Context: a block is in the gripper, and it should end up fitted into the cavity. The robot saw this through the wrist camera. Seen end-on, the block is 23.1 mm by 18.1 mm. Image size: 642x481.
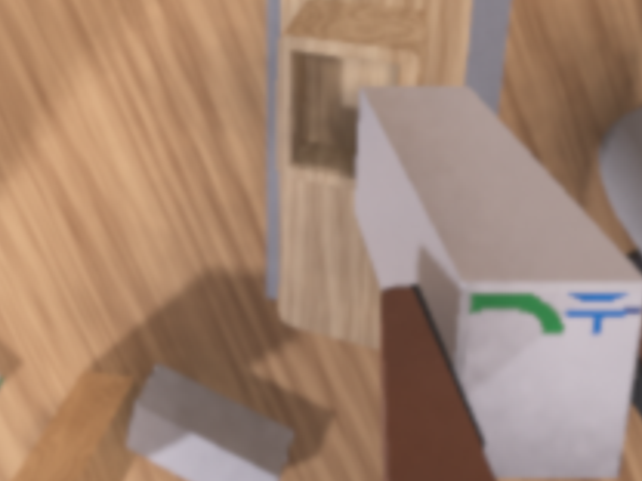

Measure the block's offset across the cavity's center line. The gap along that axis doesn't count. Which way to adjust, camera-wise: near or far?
Far.
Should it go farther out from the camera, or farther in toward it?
Farther out from the camera, 2.6 mm.
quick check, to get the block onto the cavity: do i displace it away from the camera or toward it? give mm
away from the camera, 2.6 mm
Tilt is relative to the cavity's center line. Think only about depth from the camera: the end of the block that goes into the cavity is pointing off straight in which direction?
Away from the camera
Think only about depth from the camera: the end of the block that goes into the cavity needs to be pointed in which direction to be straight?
Toward the camera
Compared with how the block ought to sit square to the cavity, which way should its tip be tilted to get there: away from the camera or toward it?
Toward it
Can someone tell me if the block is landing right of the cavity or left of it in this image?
It's landing right of it.
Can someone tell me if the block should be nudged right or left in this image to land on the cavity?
It should be nudged left.
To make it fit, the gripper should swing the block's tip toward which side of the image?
Right
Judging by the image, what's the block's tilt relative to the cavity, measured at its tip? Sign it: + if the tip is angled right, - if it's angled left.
-18°
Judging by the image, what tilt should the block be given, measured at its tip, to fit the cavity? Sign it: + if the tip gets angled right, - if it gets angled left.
18°
